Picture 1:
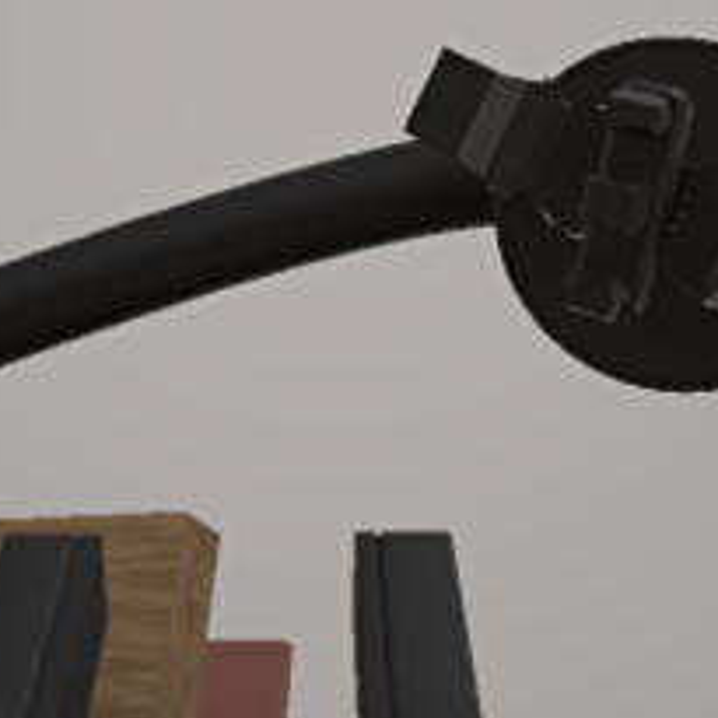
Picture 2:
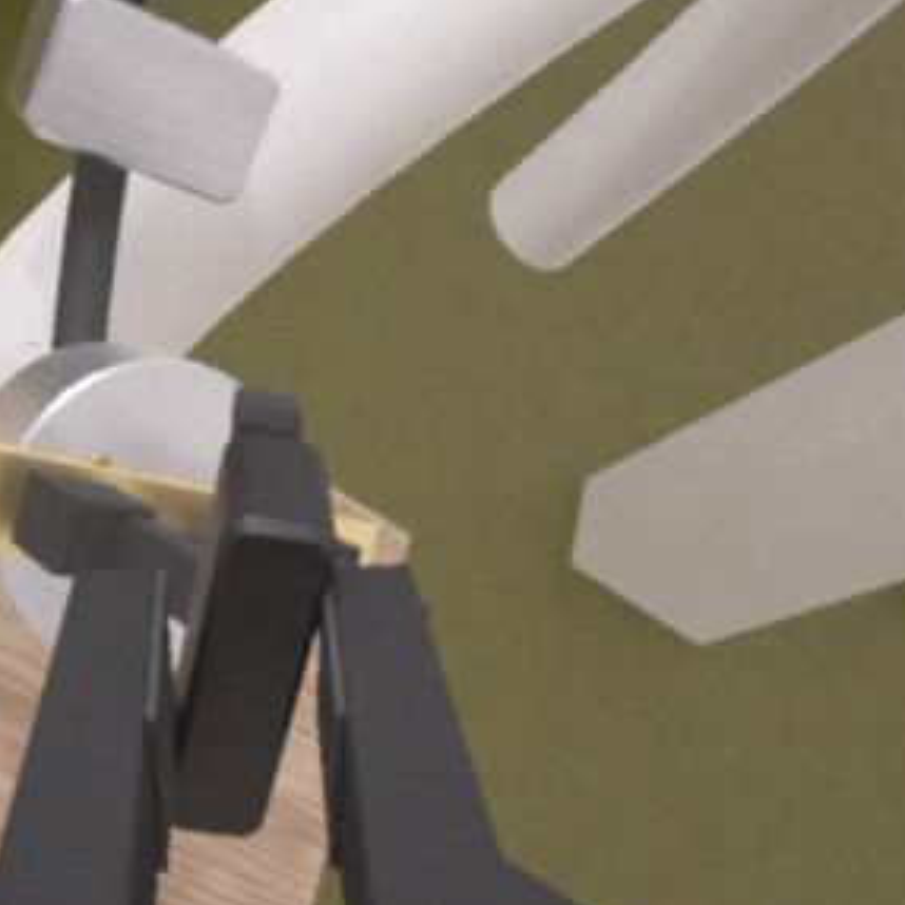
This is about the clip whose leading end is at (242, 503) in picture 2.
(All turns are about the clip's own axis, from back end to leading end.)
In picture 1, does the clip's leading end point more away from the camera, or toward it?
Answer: toward
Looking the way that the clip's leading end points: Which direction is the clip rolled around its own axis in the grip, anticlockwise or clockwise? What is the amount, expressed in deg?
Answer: clockwise, 12 degrees
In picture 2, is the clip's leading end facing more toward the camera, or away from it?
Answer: away
